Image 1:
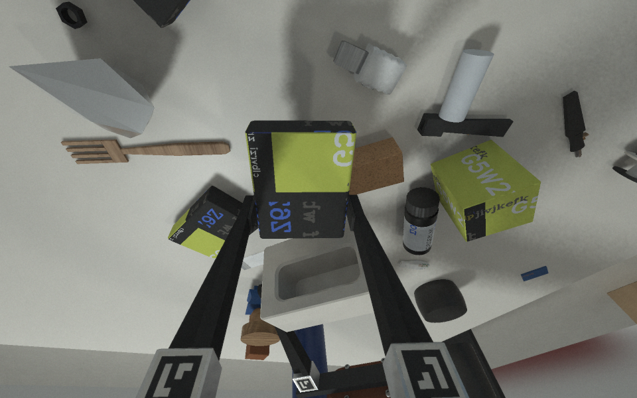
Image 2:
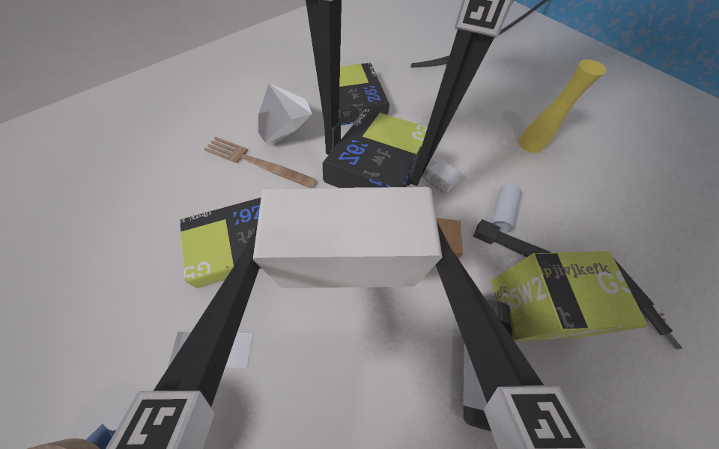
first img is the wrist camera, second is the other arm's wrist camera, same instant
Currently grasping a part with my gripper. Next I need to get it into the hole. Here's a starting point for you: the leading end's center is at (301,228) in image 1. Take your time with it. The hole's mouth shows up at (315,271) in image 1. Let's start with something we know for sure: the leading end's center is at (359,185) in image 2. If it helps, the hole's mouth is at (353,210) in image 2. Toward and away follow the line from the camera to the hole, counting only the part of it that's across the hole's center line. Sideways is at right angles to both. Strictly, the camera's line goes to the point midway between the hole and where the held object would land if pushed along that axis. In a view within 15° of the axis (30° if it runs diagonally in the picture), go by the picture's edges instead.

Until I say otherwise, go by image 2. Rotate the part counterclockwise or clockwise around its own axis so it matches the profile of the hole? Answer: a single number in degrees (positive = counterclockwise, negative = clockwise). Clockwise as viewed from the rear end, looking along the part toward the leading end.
0
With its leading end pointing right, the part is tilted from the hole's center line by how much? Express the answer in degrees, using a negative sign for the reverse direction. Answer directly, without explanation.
-25
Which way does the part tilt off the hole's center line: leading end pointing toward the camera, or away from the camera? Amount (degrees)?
toward, 14°
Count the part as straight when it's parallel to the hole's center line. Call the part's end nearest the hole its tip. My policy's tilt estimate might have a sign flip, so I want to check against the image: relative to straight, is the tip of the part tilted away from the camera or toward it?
The tip is tilted toward the camera.
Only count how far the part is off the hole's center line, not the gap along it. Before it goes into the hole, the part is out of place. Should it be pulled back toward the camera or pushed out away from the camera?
Pulled back
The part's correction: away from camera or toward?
Toward the camera.
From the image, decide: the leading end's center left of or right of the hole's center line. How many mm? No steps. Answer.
right, 3.6 mm
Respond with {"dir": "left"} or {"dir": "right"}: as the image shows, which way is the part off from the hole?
{"dir": "right"}
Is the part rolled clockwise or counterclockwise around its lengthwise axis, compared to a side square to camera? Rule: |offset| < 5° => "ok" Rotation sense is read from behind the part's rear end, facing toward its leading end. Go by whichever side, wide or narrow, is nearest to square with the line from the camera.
clockwise
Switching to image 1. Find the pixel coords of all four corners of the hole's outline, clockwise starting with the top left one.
(277,266), (353,243), (361,278), (276,300)
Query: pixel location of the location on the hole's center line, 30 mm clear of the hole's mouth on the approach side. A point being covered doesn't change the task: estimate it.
(295,251)
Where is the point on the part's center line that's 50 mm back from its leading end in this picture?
(301,160)
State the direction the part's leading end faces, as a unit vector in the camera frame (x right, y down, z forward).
[-0.01, 0.81, 0.58]
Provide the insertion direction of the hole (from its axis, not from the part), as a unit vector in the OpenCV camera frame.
[0.42, 0.60, 0.68]
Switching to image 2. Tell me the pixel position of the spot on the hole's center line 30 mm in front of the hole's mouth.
(352,165)
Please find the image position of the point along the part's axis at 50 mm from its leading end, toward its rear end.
(386,142)
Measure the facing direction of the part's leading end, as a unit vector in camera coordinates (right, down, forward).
[-0.43, 0.72, -0.54]
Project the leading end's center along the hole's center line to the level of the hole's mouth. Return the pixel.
(360,223)
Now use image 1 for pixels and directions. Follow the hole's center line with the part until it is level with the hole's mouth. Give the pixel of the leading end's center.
(318,248)
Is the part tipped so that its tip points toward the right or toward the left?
Its tip points toward the left.
